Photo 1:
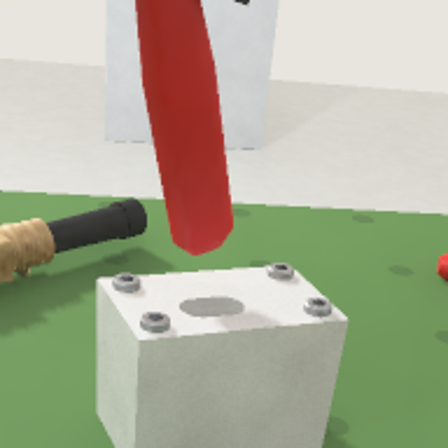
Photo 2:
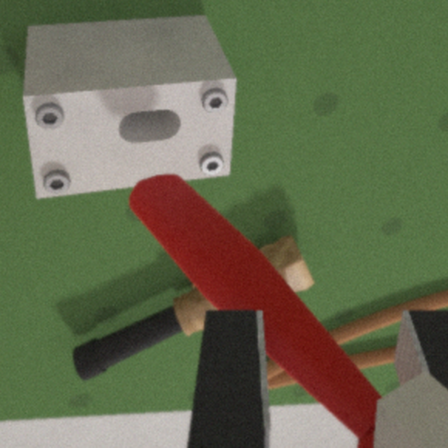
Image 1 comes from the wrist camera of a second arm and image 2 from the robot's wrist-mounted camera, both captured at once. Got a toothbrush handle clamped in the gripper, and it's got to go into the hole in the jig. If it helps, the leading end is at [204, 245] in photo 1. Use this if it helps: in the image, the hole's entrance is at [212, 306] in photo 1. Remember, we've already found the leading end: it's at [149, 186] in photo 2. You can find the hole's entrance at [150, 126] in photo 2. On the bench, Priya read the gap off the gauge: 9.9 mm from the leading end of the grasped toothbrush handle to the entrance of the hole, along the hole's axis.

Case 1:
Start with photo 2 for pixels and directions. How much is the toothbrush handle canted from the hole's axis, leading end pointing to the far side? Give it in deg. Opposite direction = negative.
8

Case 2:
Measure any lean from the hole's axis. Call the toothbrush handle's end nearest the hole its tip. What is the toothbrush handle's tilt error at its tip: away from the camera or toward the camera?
The tip is off by 8° away from the camera.
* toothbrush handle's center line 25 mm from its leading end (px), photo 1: [189, 144]
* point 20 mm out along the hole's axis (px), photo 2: [162, 178]
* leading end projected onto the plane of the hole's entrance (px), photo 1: [201, 286]
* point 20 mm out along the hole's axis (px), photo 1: [221, 219]
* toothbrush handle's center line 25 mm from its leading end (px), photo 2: [199, 238]

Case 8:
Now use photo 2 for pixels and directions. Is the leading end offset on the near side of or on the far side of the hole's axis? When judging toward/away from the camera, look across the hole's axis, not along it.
far side

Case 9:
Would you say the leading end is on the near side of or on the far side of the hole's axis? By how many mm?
far side, 11 mm

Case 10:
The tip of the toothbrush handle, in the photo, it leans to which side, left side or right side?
left
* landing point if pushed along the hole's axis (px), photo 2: [144, 160]
